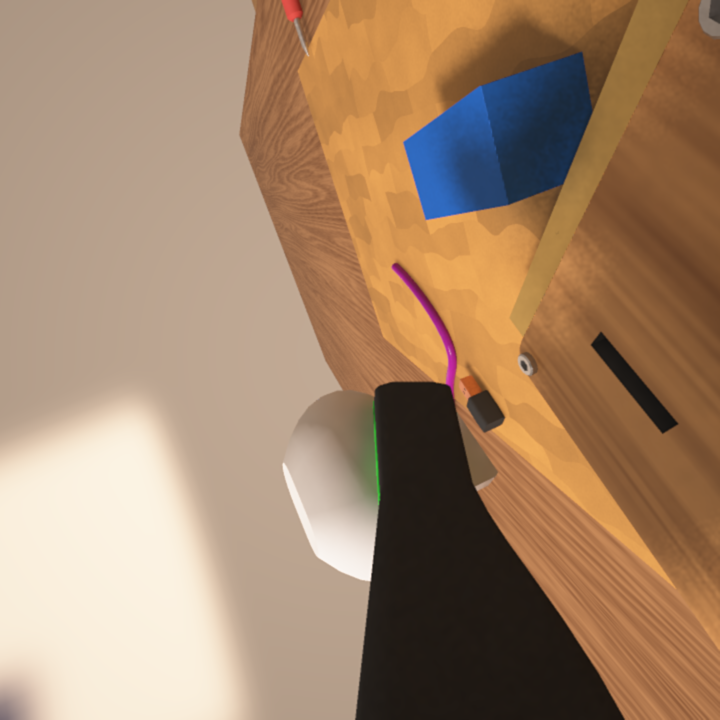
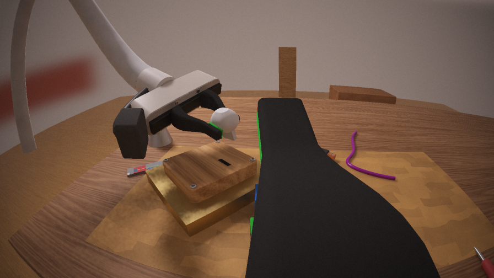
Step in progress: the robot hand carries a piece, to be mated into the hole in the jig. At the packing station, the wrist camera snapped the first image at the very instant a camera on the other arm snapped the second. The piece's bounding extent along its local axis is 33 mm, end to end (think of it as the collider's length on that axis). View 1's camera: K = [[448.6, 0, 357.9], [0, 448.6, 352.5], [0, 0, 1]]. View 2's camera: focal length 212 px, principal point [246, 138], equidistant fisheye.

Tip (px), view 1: [466, 434]
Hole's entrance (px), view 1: [630, 381]
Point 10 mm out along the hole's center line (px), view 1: [583, 403]
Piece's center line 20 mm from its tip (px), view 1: [372, 476]
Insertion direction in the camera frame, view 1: [0.92, -0.38, 0.13]
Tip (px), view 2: [229, 138]
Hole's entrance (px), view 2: [224, 162]
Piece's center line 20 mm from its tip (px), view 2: [225, 121]
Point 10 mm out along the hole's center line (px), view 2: [223, 154]
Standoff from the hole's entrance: 29.3 mm
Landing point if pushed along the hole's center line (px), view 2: [231, 161]
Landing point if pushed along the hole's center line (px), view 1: [597, 375]

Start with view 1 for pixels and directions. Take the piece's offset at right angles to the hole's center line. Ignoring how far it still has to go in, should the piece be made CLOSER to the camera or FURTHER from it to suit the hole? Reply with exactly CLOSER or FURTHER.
CLOSER

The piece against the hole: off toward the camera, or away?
away

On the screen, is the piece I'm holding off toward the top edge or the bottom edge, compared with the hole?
top

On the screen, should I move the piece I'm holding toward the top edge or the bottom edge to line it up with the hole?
bottom

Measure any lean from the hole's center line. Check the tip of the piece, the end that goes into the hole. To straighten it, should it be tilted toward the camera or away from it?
Toward the camera

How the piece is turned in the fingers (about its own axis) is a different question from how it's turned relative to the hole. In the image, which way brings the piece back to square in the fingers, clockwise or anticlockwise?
anticlockwise

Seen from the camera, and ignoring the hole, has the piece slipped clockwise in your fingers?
Yes

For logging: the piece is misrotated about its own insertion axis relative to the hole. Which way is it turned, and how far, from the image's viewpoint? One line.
counterclockwise 4 degrees

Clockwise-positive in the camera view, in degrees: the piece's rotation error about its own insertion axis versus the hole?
-4°

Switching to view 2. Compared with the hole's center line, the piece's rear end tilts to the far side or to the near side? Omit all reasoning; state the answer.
Near side
